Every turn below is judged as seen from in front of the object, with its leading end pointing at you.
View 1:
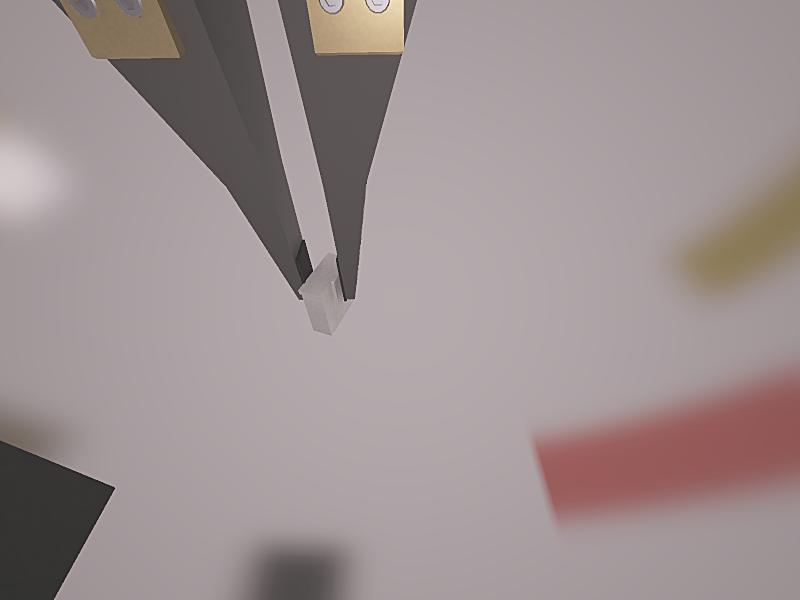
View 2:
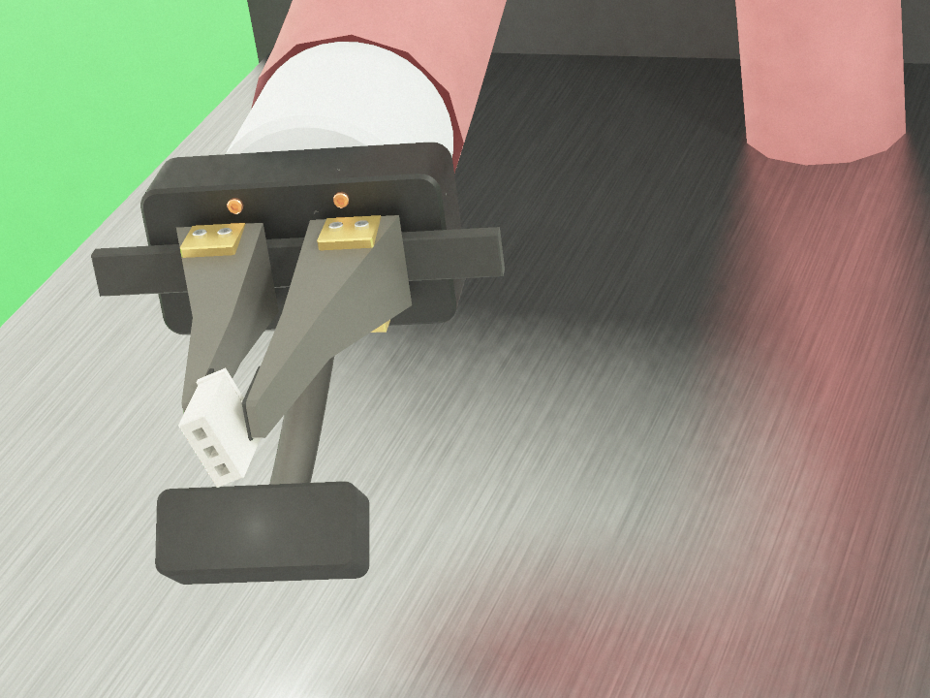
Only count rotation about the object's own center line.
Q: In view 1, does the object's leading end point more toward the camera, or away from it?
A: away

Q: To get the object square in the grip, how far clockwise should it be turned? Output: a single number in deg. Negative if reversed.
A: 20
